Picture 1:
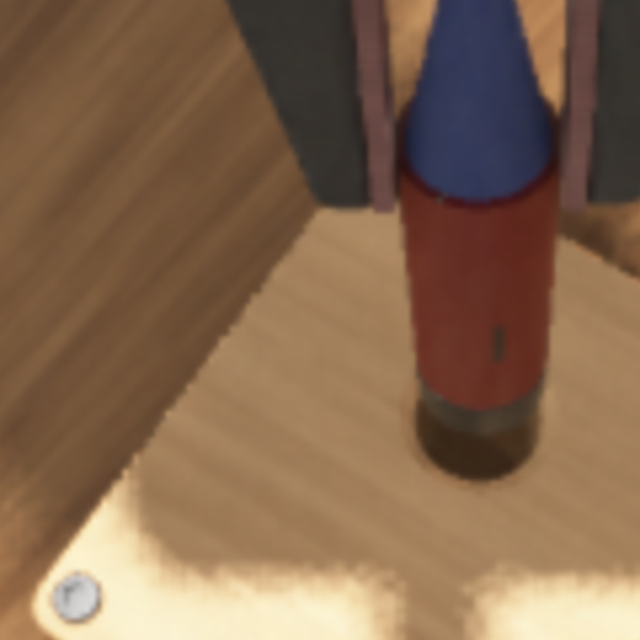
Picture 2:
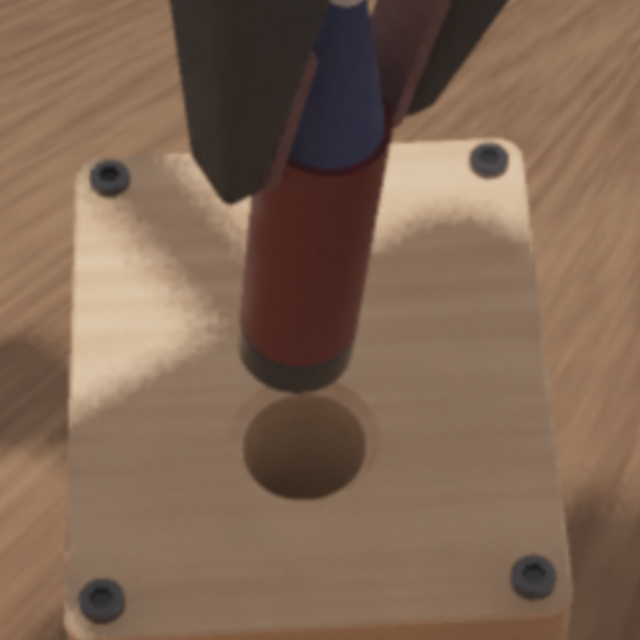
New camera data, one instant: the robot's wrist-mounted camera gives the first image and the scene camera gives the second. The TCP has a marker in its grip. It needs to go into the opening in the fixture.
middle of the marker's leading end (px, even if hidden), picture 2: [294, 346]
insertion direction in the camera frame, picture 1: [-0.04, 0.43, 0.90]
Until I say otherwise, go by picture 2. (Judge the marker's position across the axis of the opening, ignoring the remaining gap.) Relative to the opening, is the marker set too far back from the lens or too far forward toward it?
Too far back from the lens, 2 mm.
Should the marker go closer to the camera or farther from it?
Closer
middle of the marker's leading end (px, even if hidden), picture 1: [482, 378]
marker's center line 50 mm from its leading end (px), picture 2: [324, 134]
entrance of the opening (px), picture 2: [304, 439]
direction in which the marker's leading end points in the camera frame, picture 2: [-0.11, 0.53, 0.84]
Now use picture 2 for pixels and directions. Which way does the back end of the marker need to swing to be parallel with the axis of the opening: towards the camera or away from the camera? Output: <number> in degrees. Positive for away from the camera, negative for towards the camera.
3.4
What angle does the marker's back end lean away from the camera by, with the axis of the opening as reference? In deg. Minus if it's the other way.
-3.4
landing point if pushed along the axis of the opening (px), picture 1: [473, 429]
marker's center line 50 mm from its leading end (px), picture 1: [478, 153]
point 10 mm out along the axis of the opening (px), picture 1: [483, 391]
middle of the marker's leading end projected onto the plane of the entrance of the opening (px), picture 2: [300, 426]
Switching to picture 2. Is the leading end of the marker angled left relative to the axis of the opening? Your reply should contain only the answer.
yes
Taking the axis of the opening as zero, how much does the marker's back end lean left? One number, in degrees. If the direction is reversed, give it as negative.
-6.1
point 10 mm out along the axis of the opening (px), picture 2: [301, 403]
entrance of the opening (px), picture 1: [479, 414]
